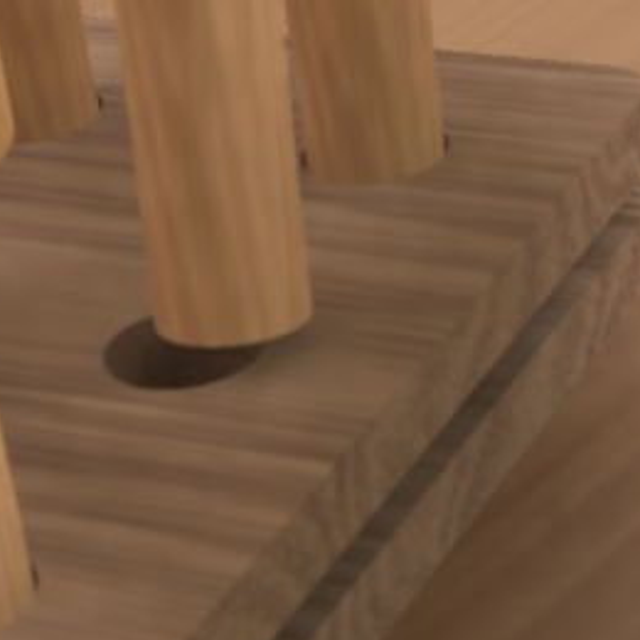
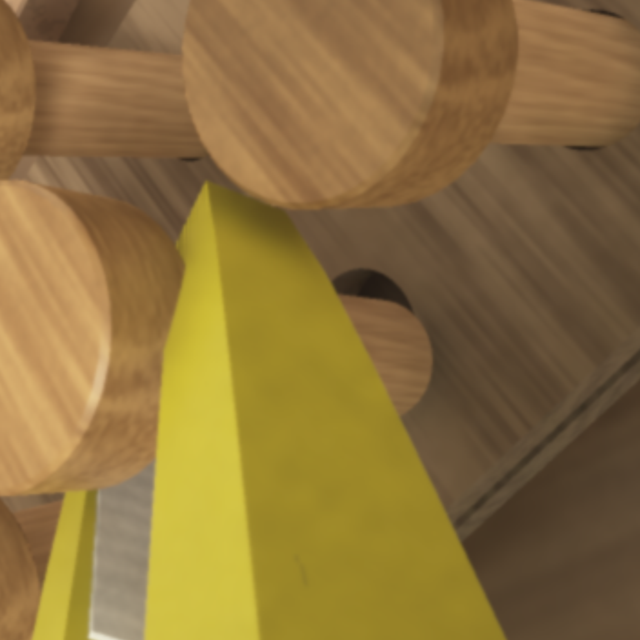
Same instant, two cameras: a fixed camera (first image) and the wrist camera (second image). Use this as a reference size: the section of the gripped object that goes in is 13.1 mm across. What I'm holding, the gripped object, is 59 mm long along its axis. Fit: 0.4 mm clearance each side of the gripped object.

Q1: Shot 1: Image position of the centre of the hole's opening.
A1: x=184, y=347

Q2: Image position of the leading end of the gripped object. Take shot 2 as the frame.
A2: x=378, y=359

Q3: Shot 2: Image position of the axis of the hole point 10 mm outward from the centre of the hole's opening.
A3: x=311, y=337

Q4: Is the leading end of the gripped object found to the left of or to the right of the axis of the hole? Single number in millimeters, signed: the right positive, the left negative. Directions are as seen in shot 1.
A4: 4.5

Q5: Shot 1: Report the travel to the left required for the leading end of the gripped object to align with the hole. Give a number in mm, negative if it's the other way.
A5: 4.5

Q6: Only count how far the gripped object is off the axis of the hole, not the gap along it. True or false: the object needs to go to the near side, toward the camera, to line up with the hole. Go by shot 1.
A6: False

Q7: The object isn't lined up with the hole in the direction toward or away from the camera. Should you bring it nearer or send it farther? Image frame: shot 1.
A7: Farther

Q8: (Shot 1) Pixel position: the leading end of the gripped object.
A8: x=233, y=318

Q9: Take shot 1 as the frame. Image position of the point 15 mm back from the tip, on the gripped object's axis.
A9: x=213, y=144

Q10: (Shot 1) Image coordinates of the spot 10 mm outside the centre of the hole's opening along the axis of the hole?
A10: x=166, y=242

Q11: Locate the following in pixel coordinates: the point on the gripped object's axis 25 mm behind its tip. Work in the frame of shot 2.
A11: x=248, y=351

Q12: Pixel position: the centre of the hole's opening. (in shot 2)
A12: x=364, y=329

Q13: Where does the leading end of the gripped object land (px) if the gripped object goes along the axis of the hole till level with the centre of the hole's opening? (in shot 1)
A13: x=238, y=350

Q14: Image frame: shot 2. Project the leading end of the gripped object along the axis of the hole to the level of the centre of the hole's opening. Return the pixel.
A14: x=394, y=356

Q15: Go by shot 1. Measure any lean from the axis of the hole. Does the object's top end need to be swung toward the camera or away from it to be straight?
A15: The top end needs to be swung toward the camera.

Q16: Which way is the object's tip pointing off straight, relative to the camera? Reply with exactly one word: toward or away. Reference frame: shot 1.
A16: toward

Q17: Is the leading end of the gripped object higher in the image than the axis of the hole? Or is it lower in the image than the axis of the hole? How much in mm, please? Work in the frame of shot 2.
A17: lower, 3.6 mm
